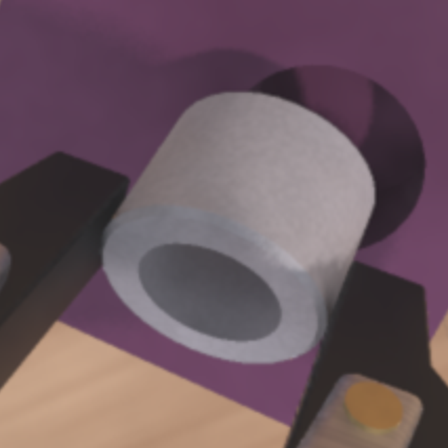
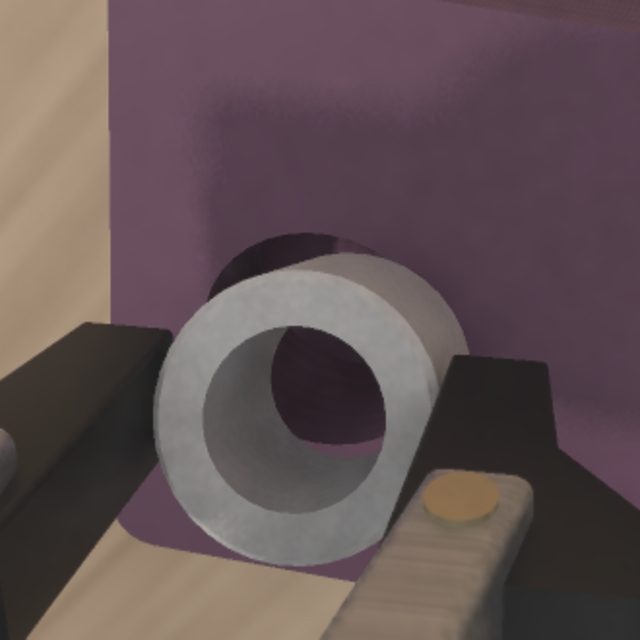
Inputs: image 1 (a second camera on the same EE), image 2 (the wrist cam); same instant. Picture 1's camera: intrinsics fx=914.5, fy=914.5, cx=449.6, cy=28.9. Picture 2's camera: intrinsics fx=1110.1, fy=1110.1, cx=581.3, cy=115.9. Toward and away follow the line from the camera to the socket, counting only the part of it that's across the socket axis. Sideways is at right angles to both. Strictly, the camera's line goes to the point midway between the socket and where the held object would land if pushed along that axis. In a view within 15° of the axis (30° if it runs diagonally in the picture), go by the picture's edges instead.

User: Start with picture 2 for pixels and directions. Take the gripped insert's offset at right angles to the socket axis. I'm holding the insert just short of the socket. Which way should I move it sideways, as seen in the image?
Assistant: Left.
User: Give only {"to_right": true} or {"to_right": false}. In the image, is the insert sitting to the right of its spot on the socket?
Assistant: {"to_right": true}
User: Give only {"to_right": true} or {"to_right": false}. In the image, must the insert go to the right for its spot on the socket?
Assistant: {"to_right": false}
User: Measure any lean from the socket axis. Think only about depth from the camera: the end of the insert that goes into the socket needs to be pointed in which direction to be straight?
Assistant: Toward the camera
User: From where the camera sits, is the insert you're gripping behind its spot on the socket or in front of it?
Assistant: In front
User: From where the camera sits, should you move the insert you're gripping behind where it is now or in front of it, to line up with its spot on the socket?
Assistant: Behind
